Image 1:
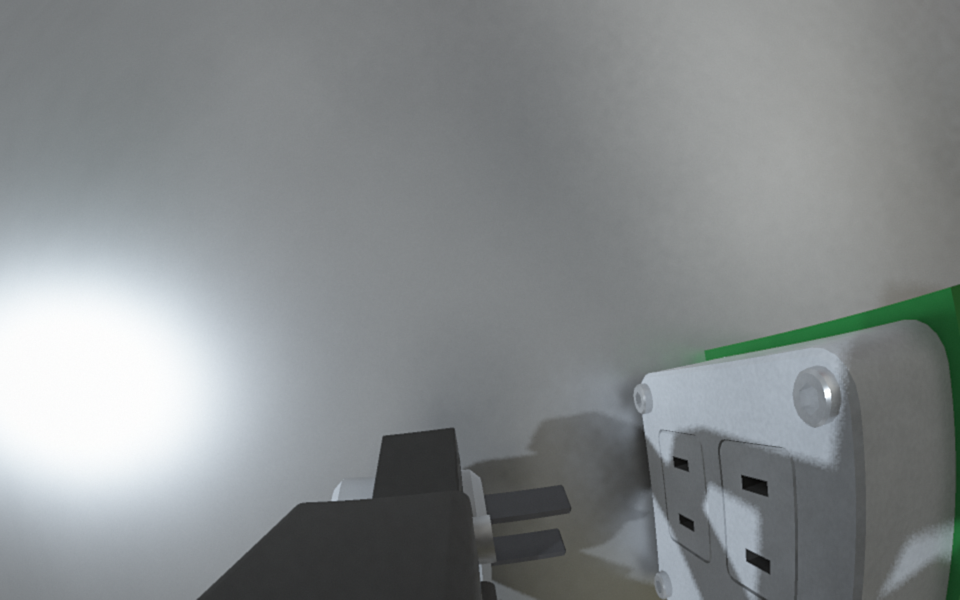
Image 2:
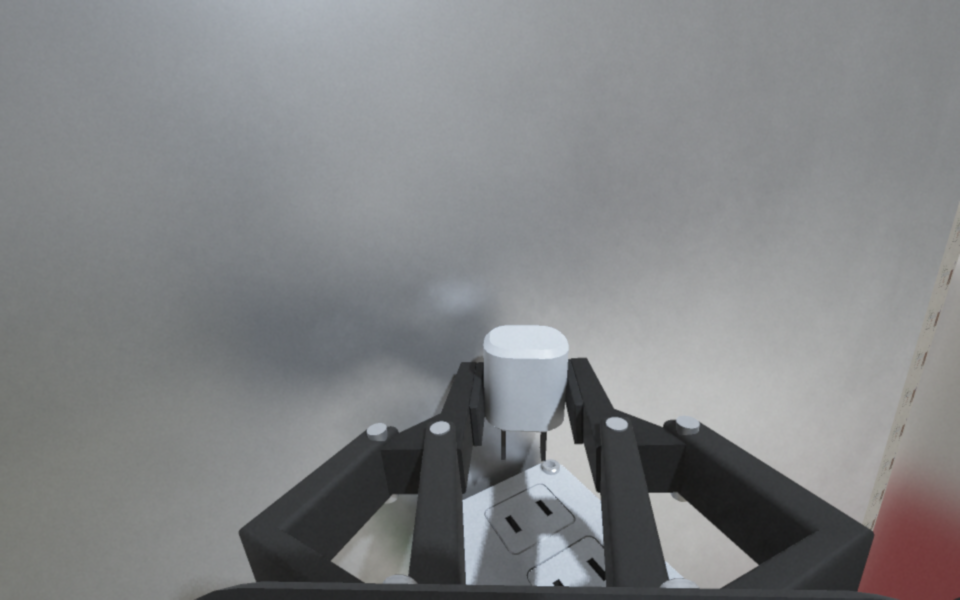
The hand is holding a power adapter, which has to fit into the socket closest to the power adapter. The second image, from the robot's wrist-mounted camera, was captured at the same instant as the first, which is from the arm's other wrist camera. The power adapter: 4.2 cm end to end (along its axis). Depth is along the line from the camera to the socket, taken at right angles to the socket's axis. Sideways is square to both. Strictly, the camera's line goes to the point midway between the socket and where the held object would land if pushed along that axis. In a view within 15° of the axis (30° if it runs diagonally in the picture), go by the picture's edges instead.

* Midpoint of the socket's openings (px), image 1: (683, 493)
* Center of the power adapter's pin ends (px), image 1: (564, 520)
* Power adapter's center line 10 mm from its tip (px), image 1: (513, 528)
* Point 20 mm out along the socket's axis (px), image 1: (589, 517)
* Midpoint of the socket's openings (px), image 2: (528, 515)
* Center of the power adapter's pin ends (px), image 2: (523, 454)
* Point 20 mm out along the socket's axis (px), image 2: (525, 468)
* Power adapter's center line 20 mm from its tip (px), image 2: (524, 402)
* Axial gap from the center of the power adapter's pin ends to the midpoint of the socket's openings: 24.7 mm
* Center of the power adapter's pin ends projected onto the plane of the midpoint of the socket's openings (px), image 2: (526, 513)
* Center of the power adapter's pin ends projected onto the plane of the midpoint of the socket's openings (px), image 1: (681, 492)
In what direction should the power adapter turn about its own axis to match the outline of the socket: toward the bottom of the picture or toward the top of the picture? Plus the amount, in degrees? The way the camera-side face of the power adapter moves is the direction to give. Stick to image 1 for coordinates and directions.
32 degrees up
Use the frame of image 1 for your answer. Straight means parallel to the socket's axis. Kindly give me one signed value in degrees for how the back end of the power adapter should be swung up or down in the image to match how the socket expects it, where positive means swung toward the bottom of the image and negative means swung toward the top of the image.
+2°
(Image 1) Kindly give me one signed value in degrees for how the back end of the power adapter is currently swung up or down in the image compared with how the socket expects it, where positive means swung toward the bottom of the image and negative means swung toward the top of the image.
-2°
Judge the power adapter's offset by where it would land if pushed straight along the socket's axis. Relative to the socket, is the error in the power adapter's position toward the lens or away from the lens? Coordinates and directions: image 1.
Away from the lens
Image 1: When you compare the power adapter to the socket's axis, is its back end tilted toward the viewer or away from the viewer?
Toward
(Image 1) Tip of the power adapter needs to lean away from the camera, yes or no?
No
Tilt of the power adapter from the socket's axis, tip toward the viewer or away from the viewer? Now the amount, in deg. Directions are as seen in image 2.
1 degree away
